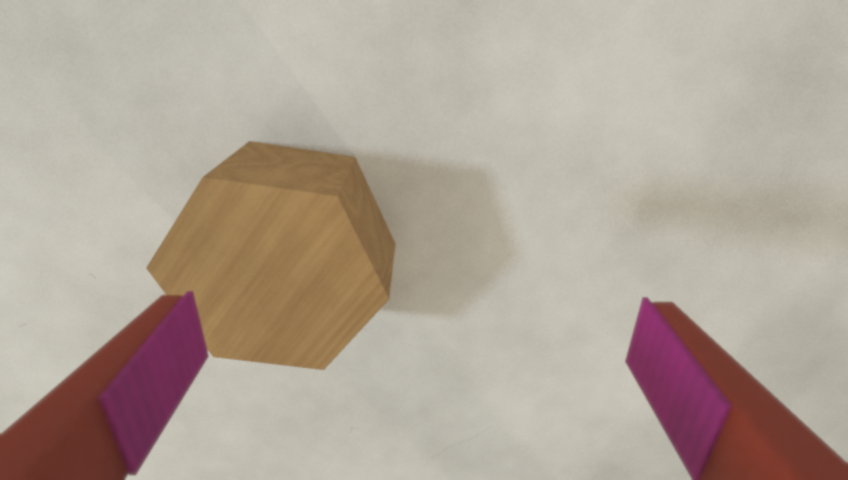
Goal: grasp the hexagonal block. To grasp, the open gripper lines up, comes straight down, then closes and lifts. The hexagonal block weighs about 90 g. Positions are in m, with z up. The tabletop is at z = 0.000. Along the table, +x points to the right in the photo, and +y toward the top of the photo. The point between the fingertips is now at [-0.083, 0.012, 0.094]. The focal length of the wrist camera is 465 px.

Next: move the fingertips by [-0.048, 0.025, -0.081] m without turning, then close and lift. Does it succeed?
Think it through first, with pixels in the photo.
Open fingertips: [141, 106] and [397, 111]
Their height above the table: 0.013 m
Way in: clear.
Between the pads: nothing. They close 0.006 m to the side of it.
Answer: No

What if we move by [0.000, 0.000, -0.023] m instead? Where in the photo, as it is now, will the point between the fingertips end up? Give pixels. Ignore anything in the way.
[419, 267]

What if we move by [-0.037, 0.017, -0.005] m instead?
[218, 234]
